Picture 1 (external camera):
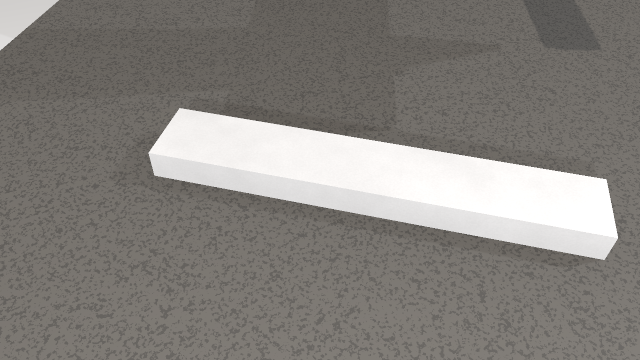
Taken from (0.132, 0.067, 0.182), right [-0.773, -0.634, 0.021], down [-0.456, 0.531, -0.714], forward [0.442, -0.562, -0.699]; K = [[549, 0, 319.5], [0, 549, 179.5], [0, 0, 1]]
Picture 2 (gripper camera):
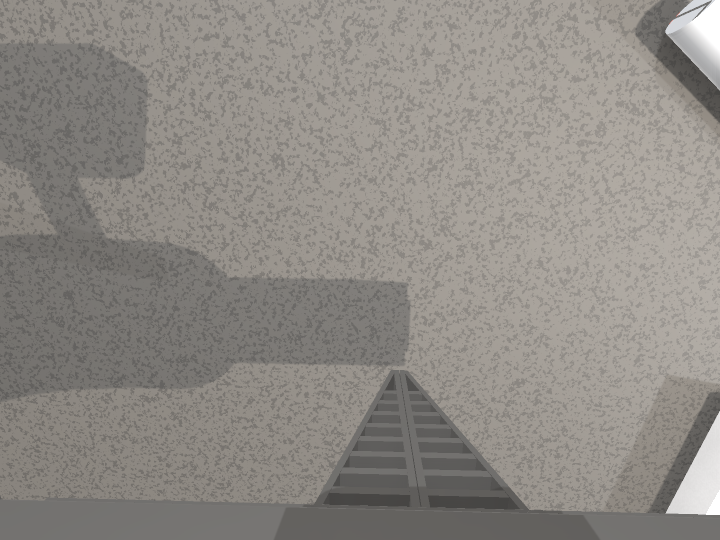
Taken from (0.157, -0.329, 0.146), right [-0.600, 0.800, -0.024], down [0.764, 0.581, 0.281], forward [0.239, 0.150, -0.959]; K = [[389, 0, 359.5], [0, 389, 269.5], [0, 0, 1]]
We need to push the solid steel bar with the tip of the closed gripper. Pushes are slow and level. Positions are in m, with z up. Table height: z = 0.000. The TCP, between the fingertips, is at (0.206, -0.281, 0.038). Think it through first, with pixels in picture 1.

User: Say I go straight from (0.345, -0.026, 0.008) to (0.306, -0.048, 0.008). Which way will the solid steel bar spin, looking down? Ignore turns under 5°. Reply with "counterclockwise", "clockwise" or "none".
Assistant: Center of mass: (373, 177)
Path: (98, 136) to (185, 147)
Looking along the push, its line passes 0.003 m left of the center of mass.
That leaves almost no lever to turn it.
Answer: none
